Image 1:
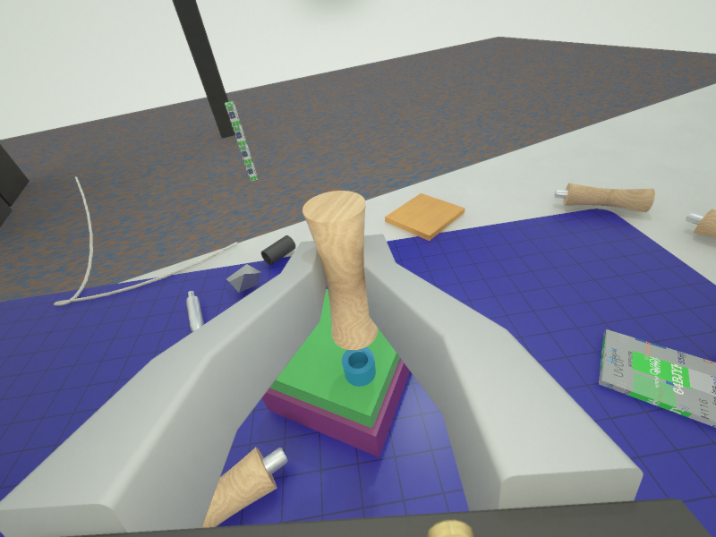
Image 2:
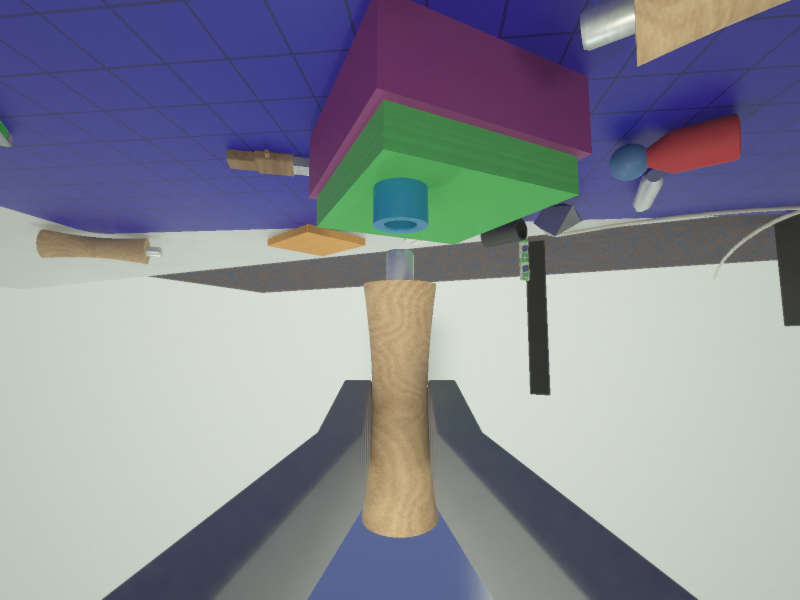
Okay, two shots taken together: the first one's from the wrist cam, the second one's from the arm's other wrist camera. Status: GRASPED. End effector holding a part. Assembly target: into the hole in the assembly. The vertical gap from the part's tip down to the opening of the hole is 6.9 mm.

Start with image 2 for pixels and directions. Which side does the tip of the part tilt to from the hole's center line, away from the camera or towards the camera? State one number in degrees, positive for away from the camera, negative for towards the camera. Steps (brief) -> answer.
If it were straight, the part would be seen about 77° from end-on
It's seen about 78° from end-on
Its tail end leans 78 - 77 = 1° away from the camera, so its tip points towards the camera
Answer: -1

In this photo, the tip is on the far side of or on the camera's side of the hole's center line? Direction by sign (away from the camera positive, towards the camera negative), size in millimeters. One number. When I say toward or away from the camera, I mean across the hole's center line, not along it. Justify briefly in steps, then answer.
Image 2: tip at (399, 251), hole at (400, 226)
Image 1: tip at (356, 344), hole at (357, 359)
Let g be the gap along the axis, d the offset away from image 2's camera, and s the offset to the right in image 2
s ≈ -0.2 mm
In image 2 it looks 7.7 mm out along the axis: 0.96 g + 0.29 d = 7.7
In image 1 it looks 7.2 mm out along the axis: 0.57 g + 0.82 d + 0.09 s = 7.2
Solving: g = 6.8 mm, d = 4.1 mm
Answer: 4.1

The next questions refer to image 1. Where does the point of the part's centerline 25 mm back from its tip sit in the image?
(351, 310)

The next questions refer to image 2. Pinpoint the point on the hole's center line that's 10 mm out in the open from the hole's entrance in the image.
(400, 258)

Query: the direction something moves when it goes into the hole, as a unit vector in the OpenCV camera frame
[0.00, -1.00, 0.10]

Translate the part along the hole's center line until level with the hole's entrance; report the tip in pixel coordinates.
(399, 229)

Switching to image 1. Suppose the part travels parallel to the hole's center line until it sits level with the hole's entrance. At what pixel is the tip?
(358, 352)
